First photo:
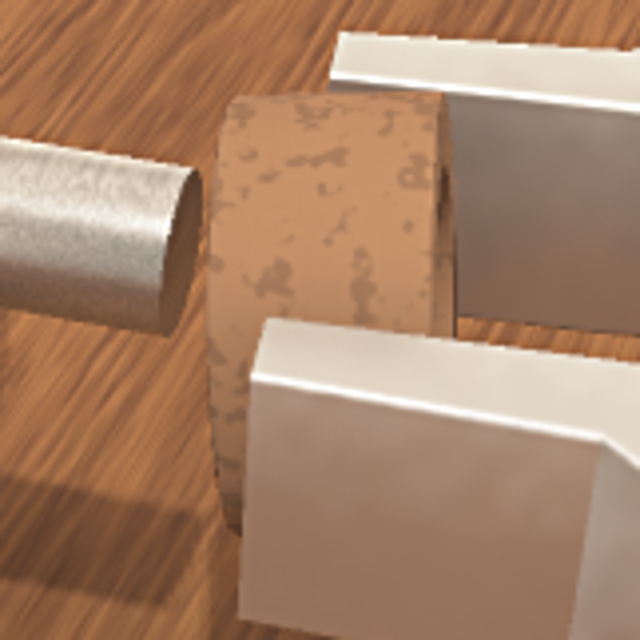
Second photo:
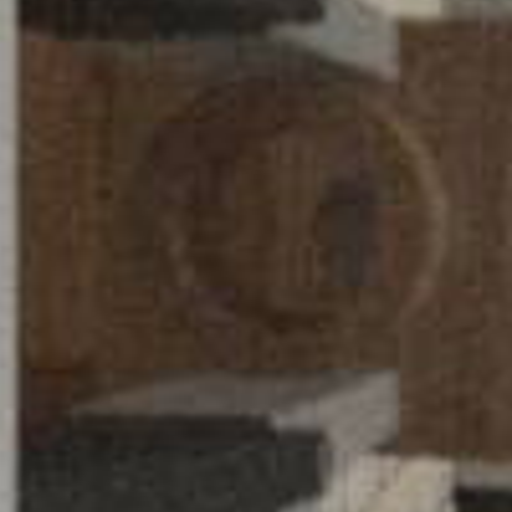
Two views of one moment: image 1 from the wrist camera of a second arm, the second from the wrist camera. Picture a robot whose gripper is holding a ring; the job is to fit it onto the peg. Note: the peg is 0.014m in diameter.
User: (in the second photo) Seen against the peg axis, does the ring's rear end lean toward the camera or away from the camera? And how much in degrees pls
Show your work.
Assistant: Leading end at (310, 221)
10 mm back along its center line: (291, 225)
If it were straight, that would be at (281, 215)
The difference has a component of 11.5 px toward the camera
At about 7.64 px/mm, that's 11.5 / 7.64 = 1.5 mm
Its rear end leans asin(1.5 / 10) = 9° that way, so its leading end points away from the camera
Final answer: toward, 9 deg

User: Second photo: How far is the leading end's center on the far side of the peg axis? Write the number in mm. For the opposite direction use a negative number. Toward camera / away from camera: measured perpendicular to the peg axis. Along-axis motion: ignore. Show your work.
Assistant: The second photo: leading end at (310, 221), peg at (361, 224)
The first photo: leading end at (237, 316), peg at (181, 253)
Let g be the gap along the axis, d the offset away from the second photo's camera, and s the offset downward in the second photo
s ≈ 1.3 mm
In the second photo it looks 6.4 mm out along the axis: 0.33 g + 0.94 d - 0.01 s = 6.4
In the first photo it looks 5.4 mm out along the axis: 0.98 g + 0.07 d + 0.18 s = 5.4
Solving: g = 4.9 mm, d = 5.1 mm
Final answer: 5.1

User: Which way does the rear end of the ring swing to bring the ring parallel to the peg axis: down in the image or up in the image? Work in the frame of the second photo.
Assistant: up

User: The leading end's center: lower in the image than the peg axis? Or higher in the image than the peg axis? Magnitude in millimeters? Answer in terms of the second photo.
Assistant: lower, 1.3 mm
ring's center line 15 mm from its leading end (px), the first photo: (420, 315)
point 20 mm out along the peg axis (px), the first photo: (423, 294)
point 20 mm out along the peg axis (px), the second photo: (306, 210)
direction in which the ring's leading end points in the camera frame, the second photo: [0.03, -0.03, 1.00]
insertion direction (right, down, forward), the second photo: [0.16, 0.10, 0.98]
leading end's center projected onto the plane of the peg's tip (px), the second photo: (323, 225)
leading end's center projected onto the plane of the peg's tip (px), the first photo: (179, 306)
